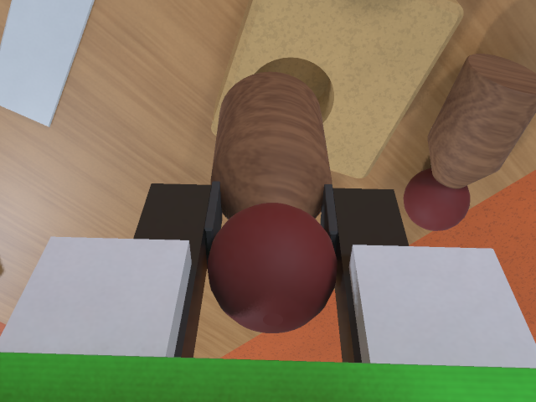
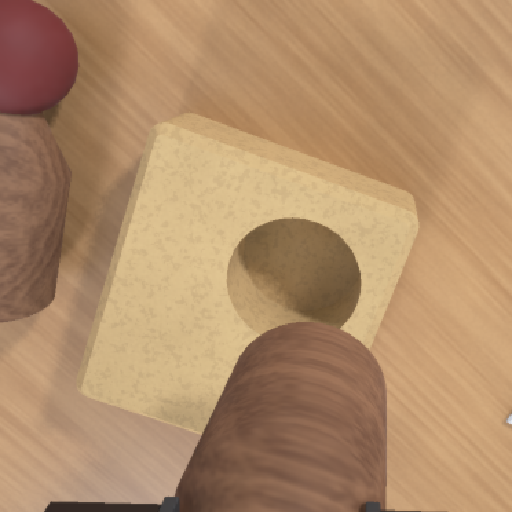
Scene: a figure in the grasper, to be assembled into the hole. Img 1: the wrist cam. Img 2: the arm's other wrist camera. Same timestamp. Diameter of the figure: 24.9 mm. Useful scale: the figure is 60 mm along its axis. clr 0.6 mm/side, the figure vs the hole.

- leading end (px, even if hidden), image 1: (270, 117)
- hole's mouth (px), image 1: (289, 99)
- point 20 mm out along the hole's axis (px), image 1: (291, 136)
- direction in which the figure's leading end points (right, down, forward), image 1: [0.00, -0.65, 0.76]
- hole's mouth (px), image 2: (293, 282)
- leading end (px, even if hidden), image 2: (308, 393)
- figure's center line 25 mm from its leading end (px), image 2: (282, 505)
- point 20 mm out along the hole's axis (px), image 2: (277, 329)
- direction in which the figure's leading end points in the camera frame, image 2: [0.03, -0.21, 0.98]
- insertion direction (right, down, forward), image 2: [0.01, -0.23, 0.97]
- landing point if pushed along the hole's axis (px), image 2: (322, 323)
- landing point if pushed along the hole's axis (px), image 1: (270, 72)

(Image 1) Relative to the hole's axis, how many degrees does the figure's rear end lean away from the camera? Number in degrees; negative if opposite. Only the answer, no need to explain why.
0.7

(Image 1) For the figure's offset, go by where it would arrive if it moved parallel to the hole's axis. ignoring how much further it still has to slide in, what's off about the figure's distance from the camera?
it's too close

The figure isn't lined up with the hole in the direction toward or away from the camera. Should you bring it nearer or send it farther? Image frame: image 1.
Farther

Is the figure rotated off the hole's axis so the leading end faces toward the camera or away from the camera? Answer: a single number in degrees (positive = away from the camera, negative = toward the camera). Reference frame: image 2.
0.4
